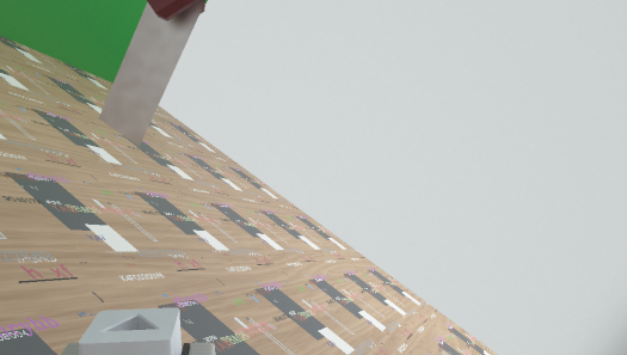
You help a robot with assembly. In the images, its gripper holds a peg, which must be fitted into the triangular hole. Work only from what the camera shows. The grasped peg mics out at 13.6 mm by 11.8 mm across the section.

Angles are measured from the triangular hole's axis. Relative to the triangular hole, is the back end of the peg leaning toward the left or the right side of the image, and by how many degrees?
Toward the right side, 26 degrees
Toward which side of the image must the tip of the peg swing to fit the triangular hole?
Right
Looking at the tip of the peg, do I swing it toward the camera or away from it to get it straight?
Toward
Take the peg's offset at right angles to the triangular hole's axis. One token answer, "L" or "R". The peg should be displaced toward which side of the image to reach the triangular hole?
L
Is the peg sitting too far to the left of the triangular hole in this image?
No
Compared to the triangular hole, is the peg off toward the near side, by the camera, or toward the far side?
Toward the near side, 2.3 mm.
